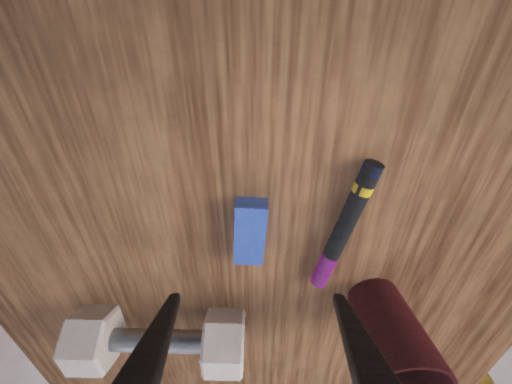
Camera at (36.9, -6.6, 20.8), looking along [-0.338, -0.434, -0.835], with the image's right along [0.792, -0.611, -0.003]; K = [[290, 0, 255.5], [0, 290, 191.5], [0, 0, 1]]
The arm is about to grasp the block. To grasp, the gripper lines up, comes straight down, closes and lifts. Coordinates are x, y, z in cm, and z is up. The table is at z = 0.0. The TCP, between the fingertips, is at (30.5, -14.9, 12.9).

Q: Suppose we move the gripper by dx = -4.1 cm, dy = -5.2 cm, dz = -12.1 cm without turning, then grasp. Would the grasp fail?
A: No.

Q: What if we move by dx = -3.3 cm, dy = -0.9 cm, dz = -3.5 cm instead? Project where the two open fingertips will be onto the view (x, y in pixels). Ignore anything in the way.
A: (164, 274) and (277, 274)

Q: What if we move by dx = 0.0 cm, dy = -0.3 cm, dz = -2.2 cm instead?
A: (194, 261) and (326, 261)

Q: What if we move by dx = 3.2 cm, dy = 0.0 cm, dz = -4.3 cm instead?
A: (242, 199) and (369, 200)

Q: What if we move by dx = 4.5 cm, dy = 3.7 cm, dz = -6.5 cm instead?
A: (218, 114) and (347, 114)
